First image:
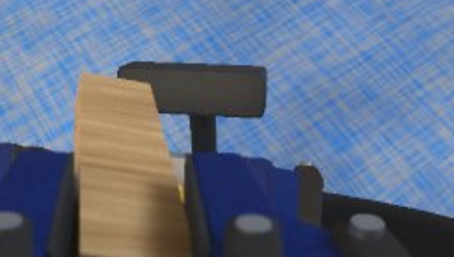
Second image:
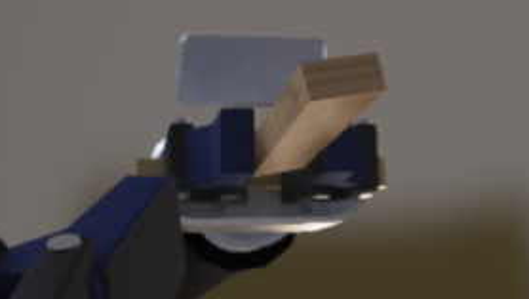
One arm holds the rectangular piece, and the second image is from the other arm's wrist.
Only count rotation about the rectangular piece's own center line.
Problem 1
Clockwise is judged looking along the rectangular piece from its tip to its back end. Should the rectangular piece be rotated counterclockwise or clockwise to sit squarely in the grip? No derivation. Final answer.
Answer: clockwise

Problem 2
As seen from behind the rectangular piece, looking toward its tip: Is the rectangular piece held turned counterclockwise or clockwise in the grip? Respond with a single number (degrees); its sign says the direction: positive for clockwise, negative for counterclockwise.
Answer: 11

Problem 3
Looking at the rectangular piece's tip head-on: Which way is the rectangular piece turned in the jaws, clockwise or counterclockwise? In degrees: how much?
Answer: 11° counterclockwise

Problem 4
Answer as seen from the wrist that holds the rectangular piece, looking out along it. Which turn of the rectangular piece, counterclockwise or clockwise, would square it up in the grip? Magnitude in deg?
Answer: 11° counterclockwise
